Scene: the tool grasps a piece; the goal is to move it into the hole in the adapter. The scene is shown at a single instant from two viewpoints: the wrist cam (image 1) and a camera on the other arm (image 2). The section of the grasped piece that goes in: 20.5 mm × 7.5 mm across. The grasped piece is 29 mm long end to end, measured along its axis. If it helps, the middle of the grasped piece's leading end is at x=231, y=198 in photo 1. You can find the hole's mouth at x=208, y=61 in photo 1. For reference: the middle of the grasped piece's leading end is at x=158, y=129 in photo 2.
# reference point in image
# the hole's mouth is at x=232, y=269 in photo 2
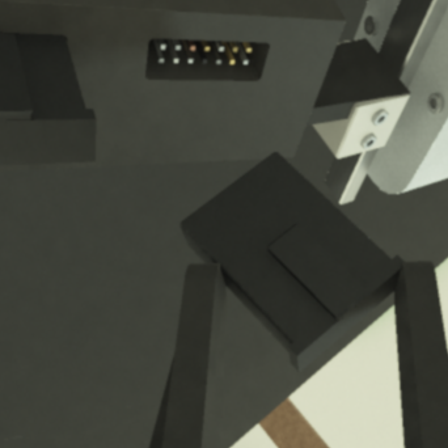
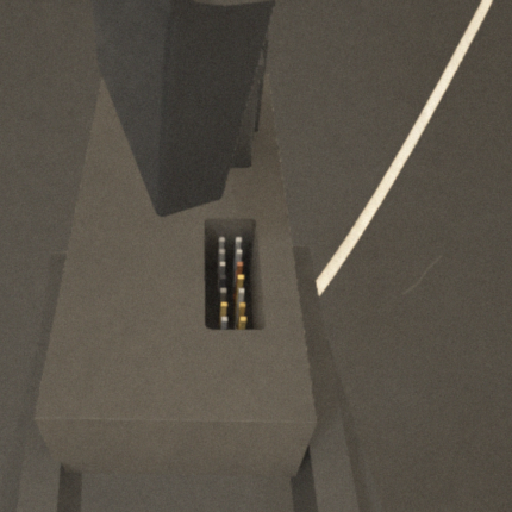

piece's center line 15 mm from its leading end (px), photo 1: x=290, y=257
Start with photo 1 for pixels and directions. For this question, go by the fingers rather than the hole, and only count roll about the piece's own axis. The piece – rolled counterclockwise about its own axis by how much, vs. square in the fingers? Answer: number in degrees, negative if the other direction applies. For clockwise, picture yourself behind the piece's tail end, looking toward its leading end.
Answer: +1
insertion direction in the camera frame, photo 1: [-0.34, -0.85, 0.40]
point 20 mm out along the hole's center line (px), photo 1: x=244, y=148
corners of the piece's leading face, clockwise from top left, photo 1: x=177, y=222, x=276, y=148, x=279, y=175, x=187, y=246
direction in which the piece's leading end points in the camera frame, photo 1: [-0.66, -0.69, 0.28]
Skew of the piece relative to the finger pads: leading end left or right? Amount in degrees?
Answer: 41° left
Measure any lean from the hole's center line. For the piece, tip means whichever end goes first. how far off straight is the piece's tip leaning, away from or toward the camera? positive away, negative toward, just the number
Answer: -6°
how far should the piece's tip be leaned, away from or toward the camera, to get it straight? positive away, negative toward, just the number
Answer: +6°
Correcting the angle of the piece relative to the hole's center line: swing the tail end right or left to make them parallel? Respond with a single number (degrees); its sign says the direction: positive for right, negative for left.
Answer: -21
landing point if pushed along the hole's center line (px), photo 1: x=196, y=106
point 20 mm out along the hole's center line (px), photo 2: x=244, y=146
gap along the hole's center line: 21.7 mm
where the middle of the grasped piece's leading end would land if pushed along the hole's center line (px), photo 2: x=165, y=265
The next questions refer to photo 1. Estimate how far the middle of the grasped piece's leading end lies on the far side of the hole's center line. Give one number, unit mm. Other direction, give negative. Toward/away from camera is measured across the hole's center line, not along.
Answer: +8.1
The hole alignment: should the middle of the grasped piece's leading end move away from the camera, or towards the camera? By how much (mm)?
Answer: 8.1 mm towards
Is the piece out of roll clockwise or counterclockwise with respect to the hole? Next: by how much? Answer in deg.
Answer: 22° counterclockwise
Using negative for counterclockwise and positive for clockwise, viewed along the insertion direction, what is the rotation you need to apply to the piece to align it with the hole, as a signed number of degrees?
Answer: +22°
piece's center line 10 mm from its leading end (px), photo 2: x=161, y=63
